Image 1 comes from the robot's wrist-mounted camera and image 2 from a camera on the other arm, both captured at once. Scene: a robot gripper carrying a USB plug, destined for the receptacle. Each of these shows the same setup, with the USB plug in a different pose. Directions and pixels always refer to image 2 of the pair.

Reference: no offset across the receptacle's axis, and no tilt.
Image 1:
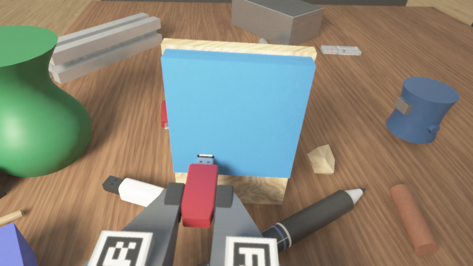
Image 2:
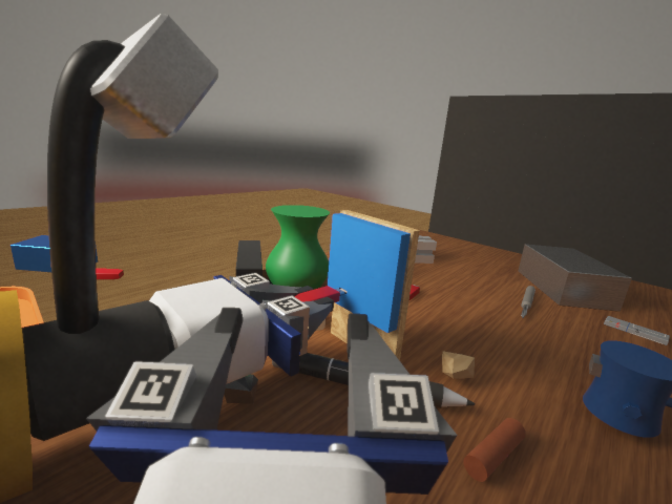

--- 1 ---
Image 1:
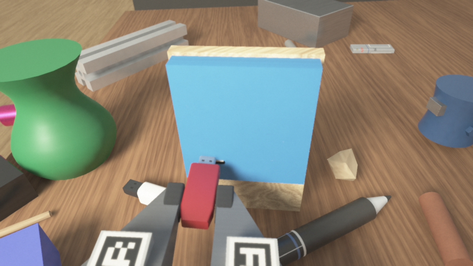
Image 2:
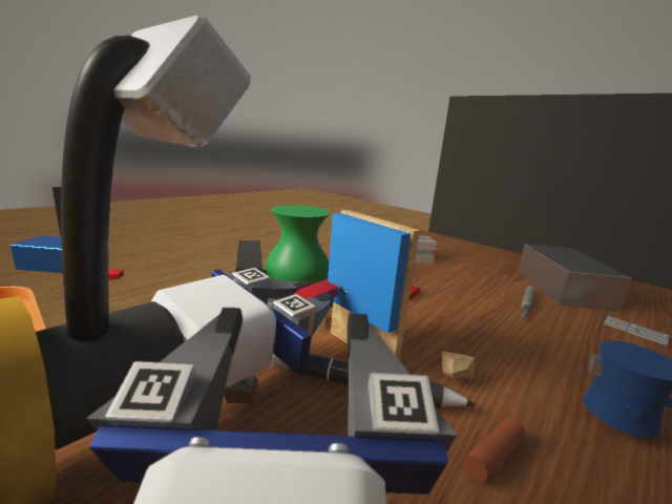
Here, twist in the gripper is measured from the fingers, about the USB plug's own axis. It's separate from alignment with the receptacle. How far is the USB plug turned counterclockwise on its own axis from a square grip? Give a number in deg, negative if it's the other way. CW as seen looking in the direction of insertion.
0

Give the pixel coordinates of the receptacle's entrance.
(342, 290)

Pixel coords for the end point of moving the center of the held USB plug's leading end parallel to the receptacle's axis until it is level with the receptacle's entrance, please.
(339, 284)

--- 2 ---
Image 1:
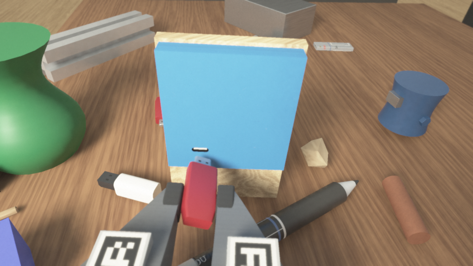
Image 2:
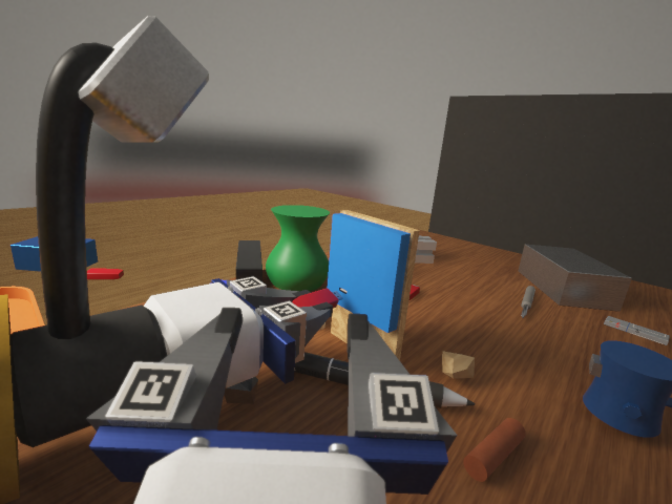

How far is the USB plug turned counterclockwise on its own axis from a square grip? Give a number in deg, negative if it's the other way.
-20

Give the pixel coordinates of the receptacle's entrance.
(342, 290)

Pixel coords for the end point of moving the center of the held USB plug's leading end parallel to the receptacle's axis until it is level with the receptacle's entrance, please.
(344, 293)

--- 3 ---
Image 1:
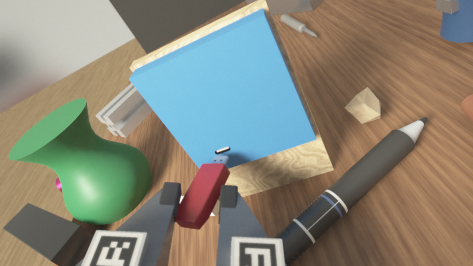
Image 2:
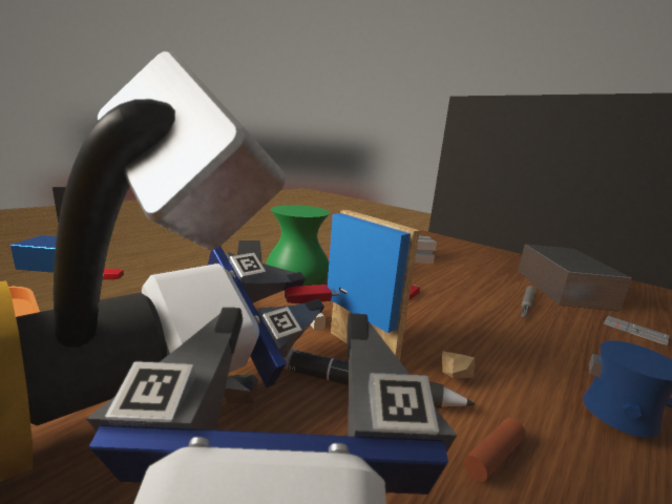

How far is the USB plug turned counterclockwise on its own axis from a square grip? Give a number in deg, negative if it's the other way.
30

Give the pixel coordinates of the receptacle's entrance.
(342, 290)

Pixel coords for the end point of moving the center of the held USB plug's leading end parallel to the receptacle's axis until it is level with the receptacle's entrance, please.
(342, 290)

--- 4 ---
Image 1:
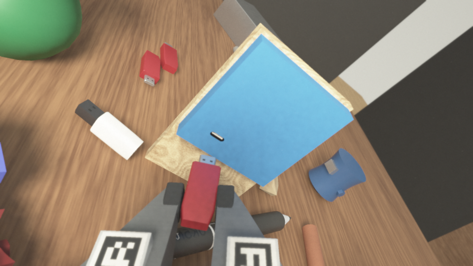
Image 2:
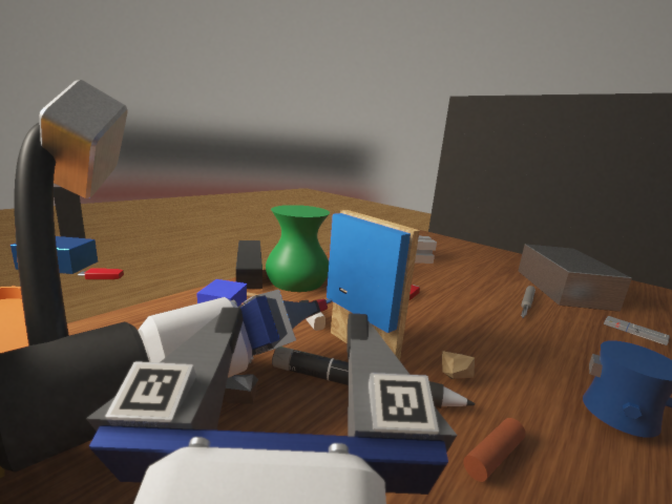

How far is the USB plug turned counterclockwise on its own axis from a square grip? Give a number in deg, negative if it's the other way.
-10

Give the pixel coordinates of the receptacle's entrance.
(342, 290)

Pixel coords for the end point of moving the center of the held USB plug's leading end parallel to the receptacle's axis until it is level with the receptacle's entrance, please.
(341, 296)
